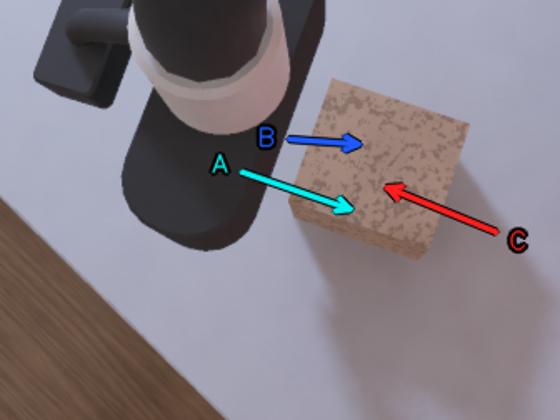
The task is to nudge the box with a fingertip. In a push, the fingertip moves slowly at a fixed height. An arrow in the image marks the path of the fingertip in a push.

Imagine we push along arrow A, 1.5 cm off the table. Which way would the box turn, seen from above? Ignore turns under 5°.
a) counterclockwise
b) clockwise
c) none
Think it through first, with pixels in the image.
The push goes from (242, 172) to (350, 209).
In the image, it goes mostly right.
The center of mass is at (376, 173). Projected to the push's height, it's at (375, 180).
The push's line passes below the center of mass.
Pushing right, below the center of mass, turns it counterclockwise.
Answer: a
